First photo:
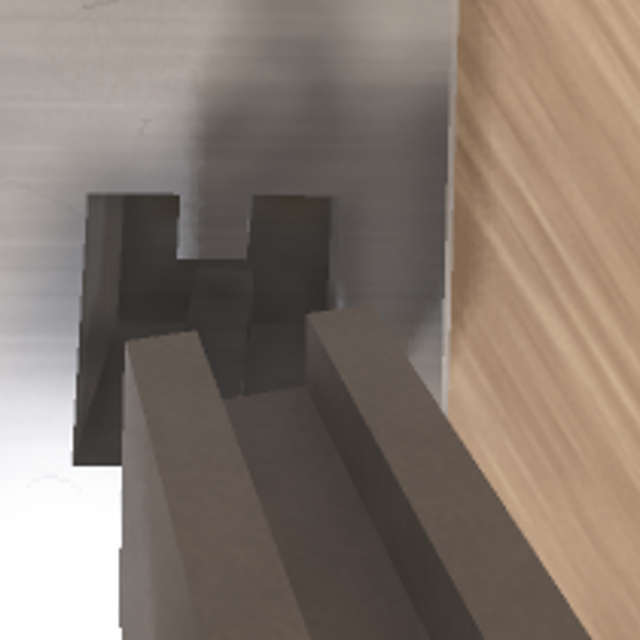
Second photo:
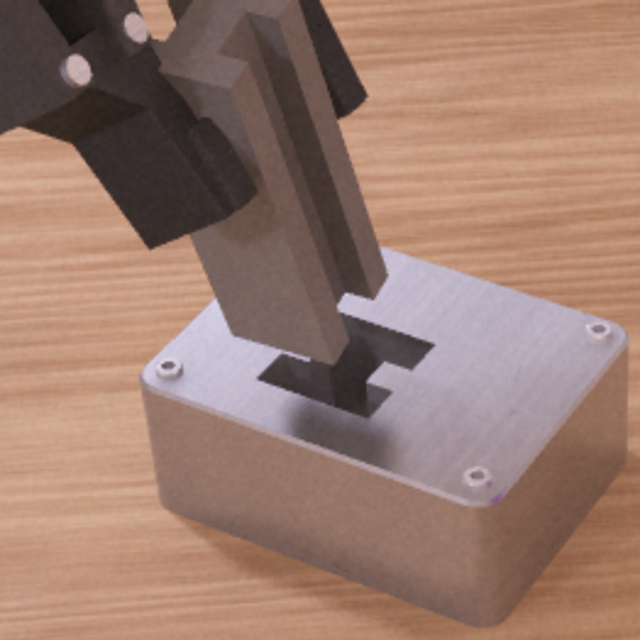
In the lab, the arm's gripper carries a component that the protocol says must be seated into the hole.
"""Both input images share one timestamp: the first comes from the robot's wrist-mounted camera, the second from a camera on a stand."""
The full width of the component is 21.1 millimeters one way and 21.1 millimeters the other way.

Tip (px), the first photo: (249, 454)
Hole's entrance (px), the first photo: (208, 328)
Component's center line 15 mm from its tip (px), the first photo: (294, 572)
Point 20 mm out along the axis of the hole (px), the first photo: (188, 444)
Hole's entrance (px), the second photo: (346, 361)
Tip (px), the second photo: (310, 305)
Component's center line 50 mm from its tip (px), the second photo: (236, 107)
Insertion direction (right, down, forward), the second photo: [0.01, 0.70, 0.72]
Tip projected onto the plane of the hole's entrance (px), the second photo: (317, 370)
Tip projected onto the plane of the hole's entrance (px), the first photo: (257, 367)

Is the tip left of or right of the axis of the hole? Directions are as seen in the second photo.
Left

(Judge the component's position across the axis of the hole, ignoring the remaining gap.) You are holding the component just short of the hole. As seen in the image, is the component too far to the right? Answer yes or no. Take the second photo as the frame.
No

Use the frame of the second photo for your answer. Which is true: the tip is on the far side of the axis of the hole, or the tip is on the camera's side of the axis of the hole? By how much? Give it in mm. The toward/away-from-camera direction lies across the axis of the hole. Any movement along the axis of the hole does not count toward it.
Camera's side, 2 mm

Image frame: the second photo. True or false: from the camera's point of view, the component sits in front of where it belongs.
True

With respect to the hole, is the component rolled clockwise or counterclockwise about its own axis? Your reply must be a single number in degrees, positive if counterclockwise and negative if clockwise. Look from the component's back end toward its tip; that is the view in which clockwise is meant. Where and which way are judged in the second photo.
+2

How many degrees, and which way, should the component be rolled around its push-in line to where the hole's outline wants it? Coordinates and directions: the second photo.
2° clockwise.

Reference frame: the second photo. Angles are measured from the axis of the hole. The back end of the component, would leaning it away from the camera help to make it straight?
Yes

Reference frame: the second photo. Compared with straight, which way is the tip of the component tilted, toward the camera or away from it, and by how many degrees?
Away from the camera, 11°

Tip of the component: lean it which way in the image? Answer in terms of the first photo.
Right

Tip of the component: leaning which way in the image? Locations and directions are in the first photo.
Left

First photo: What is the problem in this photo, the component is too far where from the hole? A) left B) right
B
